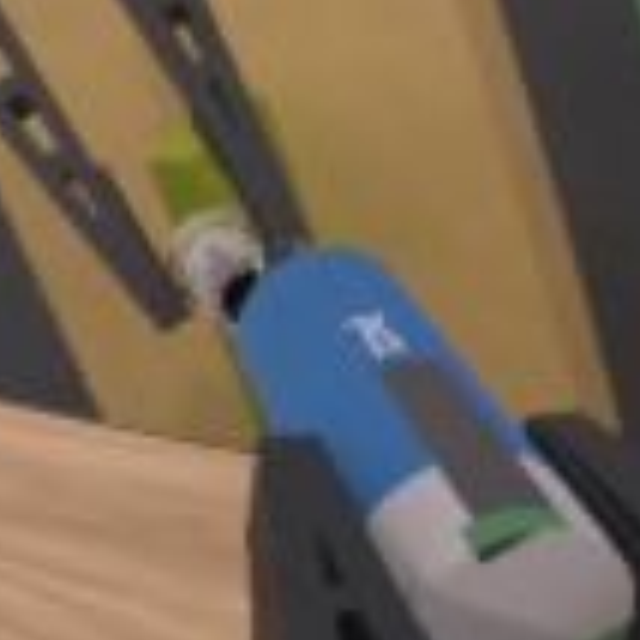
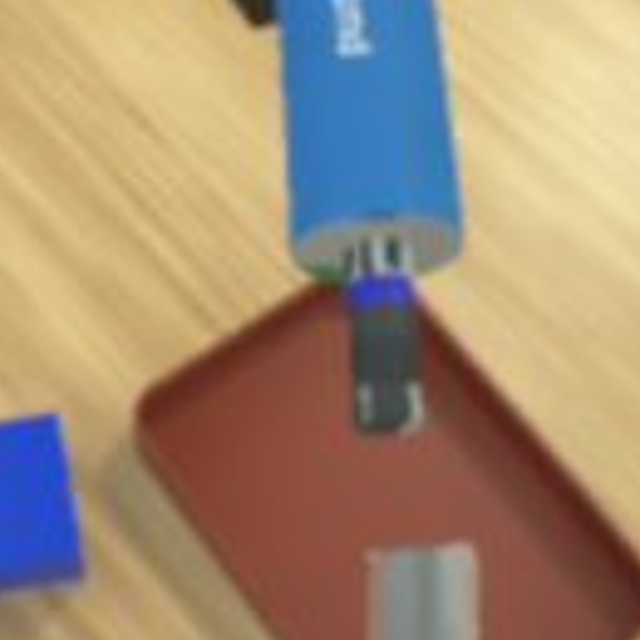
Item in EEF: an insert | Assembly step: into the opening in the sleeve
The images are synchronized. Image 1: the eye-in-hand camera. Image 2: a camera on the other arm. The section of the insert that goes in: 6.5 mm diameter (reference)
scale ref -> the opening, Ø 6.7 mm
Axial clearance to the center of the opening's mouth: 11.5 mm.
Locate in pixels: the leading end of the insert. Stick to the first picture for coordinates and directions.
(283, 264)

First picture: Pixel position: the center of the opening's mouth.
(250, 297)

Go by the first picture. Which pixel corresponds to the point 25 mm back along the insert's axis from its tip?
(341, 357)

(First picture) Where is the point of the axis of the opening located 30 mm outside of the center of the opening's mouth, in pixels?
(306, 364)

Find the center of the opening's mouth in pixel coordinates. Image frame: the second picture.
(421, 548)

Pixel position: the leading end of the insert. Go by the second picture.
(387, 427)

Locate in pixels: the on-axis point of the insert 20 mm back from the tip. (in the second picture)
(376, 229)

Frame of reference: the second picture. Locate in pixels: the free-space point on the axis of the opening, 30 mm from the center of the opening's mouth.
(401, 245)

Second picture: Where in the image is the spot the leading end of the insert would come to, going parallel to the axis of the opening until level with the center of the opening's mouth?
(393, 551)

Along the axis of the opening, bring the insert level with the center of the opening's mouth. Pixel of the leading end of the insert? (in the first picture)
(263, 245)

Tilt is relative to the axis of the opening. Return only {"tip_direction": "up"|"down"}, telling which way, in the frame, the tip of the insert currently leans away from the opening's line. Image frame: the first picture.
{"tip_direction": "up"}

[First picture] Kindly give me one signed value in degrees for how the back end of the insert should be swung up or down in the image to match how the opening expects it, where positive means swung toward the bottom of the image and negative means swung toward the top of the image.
-9°

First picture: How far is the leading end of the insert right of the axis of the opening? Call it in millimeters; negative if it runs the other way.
1

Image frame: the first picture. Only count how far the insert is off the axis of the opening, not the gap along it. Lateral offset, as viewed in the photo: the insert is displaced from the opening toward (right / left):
Right

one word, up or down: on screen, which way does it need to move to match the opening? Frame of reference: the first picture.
down

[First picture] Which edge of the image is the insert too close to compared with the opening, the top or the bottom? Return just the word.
top

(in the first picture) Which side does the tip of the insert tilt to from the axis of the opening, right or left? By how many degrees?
1° left

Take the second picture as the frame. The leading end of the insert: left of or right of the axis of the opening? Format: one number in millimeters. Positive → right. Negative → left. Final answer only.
-3

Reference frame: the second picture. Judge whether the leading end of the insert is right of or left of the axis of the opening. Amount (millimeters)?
3 mm left
